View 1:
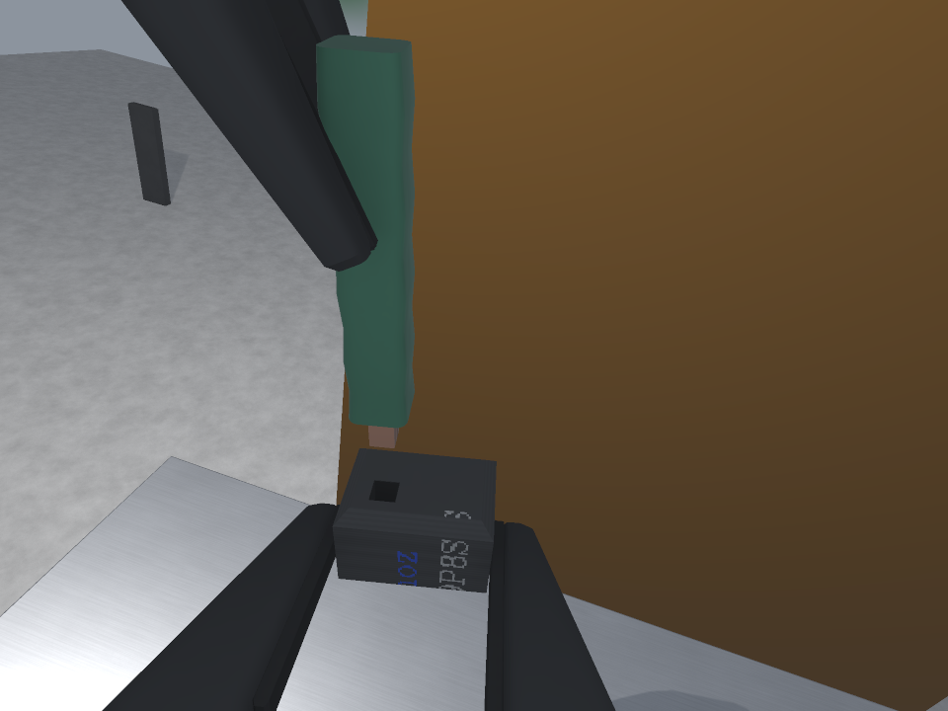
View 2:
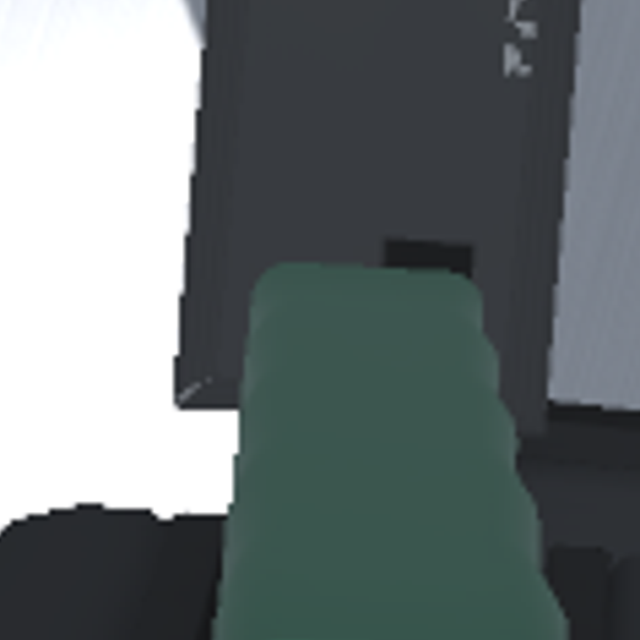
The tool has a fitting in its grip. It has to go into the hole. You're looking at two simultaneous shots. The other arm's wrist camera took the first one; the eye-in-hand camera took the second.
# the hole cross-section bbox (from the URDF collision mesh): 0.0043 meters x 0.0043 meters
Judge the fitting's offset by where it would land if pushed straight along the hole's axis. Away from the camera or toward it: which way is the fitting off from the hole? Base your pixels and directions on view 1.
away
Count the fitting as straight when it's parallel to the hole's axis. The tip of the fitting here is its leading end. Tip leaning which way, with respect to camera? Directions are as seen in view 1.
Away from the camera.
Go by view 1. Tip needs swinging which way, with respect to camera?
Toward the camera.
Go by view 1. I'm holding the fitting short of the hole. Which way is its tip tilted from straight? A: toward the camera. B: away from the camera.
B
